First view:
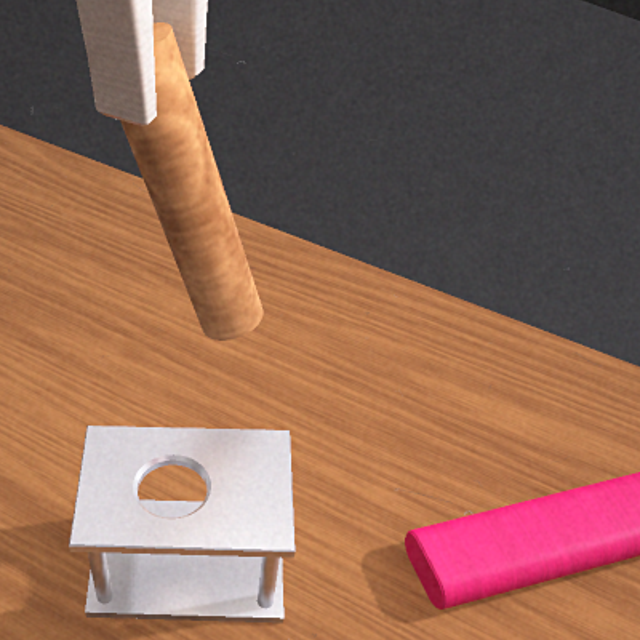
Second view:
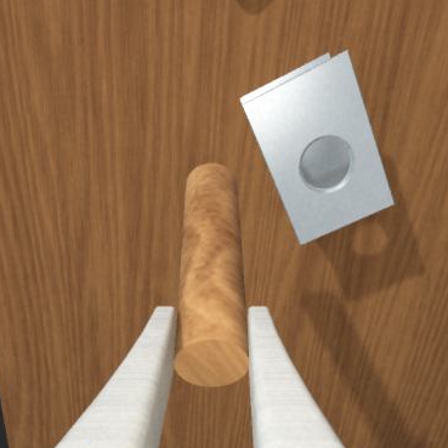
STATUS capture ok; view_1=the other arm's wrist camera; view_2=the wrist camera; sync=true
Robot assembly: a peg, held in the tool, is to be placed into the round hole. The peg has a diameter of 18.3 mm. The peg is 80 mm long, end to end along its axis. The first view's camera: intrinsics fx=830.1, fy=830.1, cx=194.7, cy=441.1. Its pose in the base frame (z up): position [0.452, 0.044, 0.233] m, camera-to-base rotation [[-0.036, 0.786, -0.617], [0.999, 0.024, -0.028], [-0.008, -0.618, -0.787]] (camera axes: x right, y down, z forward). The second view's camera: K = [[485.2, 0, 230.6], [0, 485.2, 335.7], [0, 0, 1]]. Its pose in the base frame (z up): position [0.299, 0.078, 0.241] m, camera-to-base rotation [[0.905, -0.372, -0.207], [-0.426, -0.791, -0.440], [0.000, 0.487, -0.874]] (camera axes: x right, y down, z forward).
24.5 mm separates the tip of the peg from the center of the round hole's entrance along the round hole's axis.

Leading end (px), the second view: (211, 187)
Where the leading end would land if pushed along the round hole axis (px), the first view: (230, 377)
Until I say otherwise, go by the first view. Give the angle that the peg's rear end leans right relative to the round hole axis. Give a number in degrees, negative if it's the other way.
-18
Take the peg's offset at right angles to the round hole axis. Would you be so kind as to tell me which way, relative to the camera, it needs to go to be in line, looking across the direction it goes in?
Toward the camera
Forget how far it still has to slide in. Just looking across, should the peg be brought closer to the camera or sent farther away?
closer
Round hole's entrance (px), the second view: (326, 165)
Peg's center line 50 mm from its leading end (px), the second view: (211, 282)
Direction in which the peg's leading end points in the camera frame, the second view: [-0.03, -0.74, 0.67]
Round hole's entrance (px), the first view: (172, 485)
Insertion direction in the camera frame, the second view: [0.00, -0.49, 0.87]
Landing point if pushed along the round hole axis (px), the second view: (214, 173)
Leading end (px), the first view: (232, 319)
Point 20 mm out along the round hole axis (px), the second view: (336, 175)
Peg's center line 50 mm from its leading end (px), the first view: (176, 162)
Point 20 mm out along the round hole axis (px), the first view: (169, 441)
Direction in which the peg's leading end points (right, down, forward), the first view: [0.31, 0.68, 0.66]
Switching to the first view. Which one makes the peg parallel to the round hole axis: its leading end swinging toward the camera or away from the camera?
Away
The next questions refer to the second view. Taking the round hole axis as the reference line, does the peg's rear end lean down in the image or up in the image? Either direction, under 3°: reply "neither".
Down
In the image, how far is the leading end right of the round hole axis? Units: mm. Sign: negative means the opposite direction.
-44
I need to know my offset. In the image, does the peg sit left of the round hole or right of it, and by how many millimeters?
Left of it, 44 mm
